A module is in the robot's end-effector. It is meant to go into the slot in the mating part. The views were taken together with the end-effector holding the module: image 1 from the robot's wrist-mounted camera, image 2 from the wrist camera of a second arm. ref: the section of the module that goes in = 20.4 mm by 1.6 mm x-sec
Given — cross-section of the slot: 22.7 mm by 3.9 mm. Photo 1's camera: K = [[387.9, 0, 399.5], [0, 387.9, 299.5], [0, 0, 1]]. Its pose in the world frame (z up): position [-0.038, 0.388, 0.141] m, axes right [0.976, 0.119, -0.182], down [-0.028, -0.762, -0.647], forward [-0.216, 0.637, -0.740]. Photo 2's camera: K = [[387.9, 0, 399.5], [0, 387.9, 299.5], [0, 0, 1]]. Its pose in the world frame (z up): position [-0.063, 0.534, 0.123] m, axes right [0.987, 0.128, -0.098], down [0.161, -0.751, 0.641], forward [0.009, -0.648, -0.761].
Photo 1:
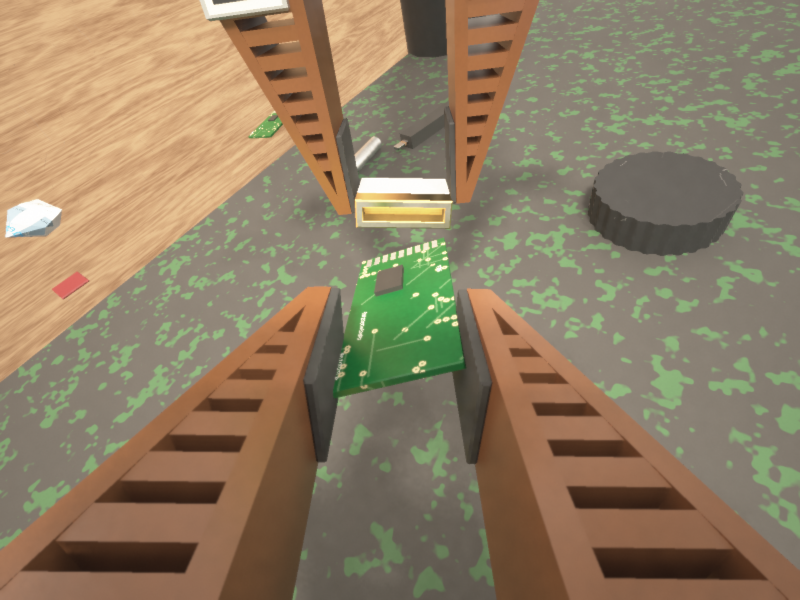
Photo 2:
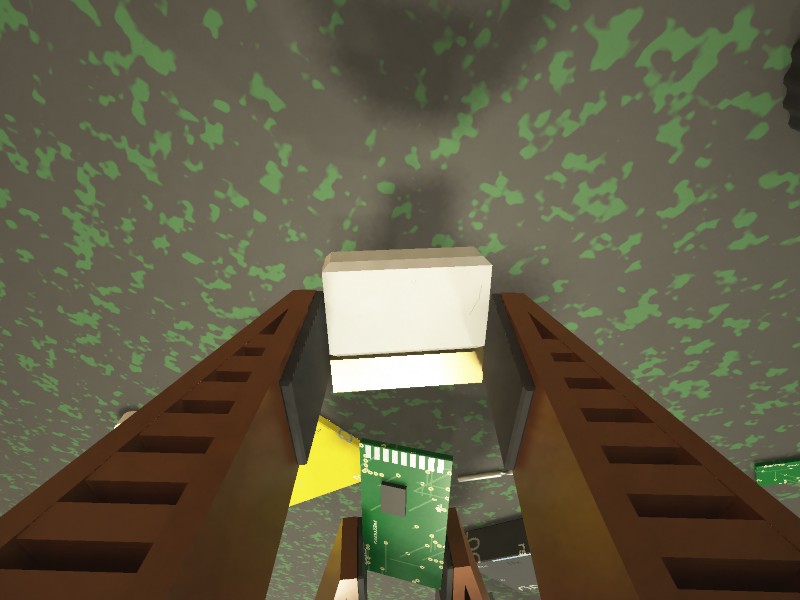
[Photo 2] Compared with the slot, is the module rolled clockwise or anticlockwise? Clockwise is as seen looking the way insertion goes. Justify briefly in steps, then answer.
Across its leading end, its midline runs from (360, 439) to (453, 457)
Matched to the slot, that would run from (357, 451) to (452, 445)
So it's rolled about 20° anticlockwise
Final answer: Anticlockwise
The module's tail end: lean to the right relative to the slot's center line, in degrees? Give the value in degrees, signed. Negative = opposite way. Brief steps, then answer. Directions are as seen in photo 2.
Leading end at (405, 448)
30 mm back along its center line: (403, 542)
If it were straight, that would be at (406, 541)
The difference has a component of 3.3 px to the left
At about 4.08 px/mm, that's 3.3 / 4.08 = 0.8 mm
Its tail end leans asin(0.8 / 30) = 2° that way, so its leading end points to the right
Final answer: -2
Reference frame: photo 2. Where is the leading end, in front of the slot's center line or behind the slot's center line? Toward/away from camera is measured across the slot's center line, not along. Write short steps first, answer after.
Photo 2: leading end at (405, 448), slot at (406, 376)
Photo 1: leading end at (403, 252), slot at (403, 215)
Let g be the gap along the axis, d the offset away from photo 2's camera, and s the offset to the right in photo 2
s ≈ -0.3 mm
In photo 2 it looks 15.2 mm out along the axis: 0.82 g - 0.57 d = 15.2
In photo 1 it looks 8.7 mm out along the axis: 0.34 g + 0.94 d - 0.08 s = 8.7
Solving: g = 19.9 mm, d = 2.0 mm
Final answer: Behind
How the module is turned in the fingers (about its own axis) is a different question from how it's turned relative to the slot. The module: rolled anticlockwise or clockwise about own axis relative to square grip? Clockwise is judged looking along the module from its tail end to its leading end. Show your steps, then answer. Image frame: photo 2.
Across its leading end, its midline runs from (360, 439) to (453, 457)
Square in the fingers, that would run from (357, 451) to (452, 445)
So it's rolled about 20° anticlockwise
Final answer: Anticlockwise
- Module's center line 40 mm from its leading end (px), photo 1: (396, 365)
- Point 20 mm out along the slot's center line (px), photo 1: (403, 244)
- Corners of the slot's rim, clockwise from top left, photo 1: (362, 207), (444, 208), (443, 222), (363, 221)
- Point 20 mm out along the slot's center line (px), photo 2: (406, 456)
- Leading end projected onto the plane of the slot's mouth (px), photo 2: (405, 370)
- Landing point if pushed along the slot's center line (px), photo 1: (403, 222)
